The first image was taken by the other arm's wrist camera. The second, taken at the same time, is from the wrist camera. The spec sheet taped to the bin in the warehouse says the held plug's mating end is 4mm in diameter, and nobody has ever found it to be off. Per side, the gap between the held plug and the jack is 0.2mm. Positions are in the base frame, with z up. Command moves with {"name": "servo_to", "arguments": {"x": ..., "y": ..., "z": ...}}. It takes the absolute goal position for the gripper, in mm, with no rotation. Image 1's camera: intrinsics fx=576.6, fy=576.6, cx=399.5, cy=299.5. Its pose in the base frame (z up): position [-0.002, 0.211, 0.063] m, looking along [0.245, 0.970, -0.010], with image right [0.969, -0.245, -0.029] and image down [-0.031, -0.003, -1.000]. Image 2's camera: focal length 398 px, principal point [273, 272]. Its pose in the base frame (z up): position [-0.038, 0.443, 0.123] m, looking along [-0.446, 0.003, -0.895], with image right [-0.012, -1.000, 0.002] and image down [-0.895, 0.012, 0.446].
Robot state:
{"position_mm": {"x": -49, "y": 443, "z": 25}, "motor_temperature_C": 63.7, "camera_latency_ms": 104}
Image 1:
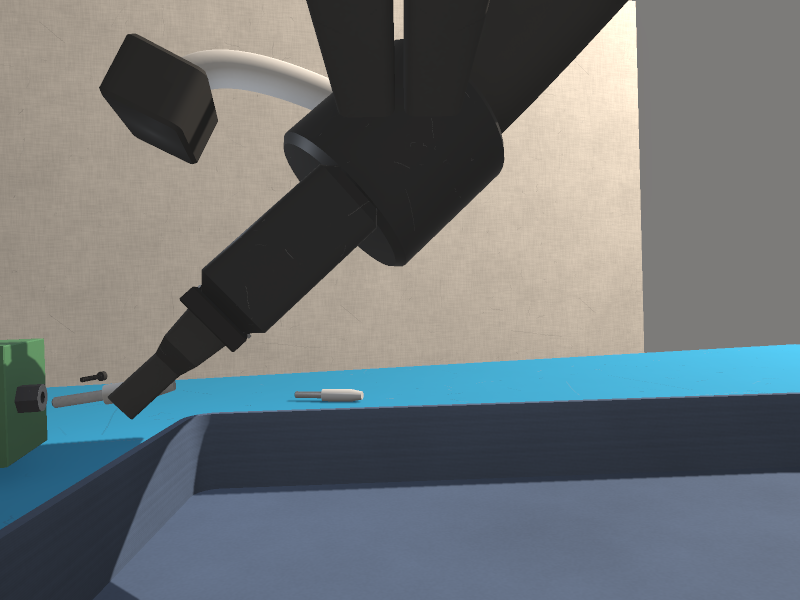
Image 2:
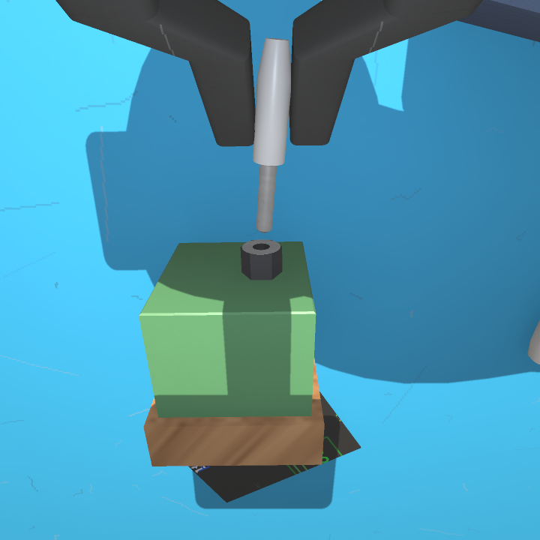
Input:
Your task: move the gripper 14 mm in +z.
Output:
{"name": "servo_to", "arguments": {"x": -49, "y": 443, "z": 39}}

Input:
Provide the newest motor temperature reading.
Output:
63.7 C

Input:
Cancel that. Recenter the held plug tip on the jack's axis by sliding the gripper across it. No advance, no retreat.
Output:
{"name": "servo_to", "arguments": {"x": -49, "y": 444, "z": 27}}
